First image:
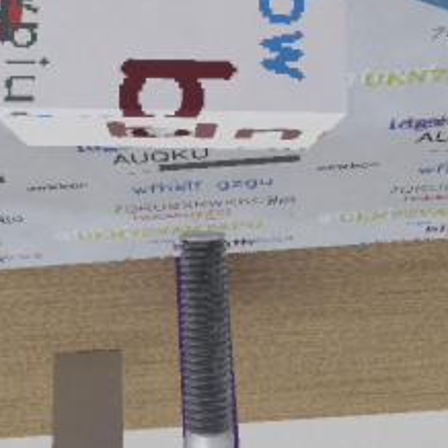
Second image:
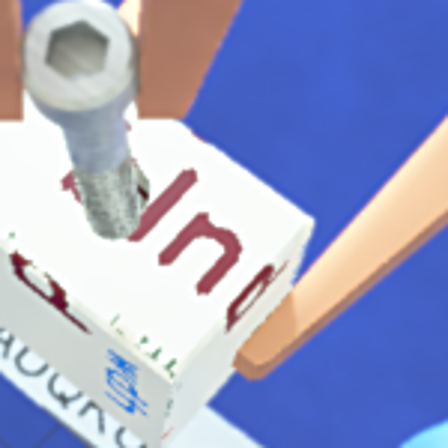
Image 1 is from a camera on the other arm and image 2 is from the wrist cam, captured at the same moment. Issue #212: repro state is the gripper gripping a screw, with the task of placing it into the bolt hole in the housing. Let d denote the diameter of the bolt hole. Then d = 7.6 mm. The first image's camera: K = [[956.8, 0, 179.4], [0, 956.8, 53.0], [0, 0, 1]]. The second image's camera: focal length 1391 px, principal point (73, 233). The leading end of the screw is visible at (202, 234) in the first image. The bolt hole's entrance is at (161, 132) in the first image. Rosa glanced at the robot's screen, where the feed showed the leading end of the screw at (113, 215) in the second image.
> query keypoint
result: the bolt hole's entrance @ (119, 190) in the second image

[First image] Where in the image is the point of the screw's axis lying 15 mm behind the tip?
(207, 357)
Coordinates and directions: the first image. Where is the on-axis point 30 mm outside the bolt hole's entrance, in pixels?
(156, 402)
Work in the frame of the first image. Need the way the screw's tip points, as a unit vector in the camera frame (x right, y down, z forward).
[-0.04, -1.00, 0.04]
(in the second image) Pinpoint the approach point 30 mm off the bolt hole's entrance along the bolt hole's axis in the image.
(125, 48)
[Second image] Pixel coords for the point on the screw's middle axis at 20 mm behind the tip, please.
(100, 155)
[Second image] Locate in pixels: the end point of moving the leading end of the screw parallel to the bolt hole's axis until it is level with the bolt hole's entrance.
(111, 259)
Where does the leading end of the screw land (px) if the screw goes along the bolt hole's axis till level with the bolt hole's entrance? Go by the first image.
(203, 141)
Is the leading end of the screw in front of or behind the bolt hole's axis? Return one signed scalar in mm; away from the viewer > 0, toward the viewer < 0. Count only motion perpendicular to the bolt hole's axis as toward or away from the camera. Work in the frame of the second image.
-9.1
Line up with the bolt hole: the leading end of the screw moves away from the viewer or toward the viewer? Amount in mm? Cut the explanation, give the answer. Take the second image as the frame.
9.1 mm away
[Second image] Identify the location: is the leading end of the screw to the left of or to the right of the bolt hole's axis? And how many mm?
0.5 mm left
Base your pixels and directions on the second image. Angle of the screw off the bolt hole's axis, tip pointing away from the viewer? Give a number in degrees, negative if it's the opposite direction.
+10
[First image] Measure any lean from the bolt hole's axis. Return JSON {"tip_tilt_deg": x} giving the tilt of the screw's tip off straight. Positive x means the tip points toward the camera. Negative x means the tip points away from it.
{"tip_tilt_deg": 11}
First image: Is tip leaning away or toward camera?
toward
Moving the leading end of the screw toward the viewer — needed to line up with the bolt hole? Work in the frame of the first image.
yes
